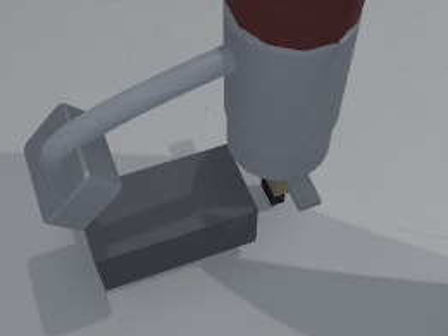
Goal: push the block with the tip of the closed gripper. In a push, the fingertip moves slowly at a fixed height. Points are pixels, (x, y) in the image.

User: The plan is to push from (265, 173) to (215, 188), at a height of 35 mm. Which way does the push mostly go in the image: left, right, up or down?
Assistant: left

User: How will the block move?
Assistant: It slides along with almost no turn.
